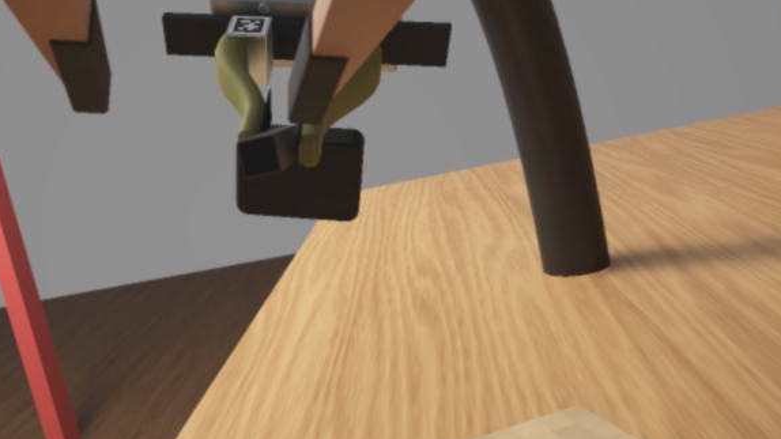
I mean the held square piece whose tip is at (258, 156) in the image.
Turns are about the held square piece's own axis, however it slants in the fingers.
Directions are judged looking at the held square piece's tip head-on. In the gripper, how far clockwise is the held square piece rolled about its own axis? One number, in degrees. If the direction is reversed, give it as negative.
-16

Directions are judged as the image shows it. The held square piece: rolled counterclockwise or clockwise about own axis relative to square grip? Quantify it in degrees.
16 degrees counterclockwise

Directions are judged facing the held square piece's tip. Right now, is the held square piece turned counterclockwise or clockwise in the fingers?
counterclockwise
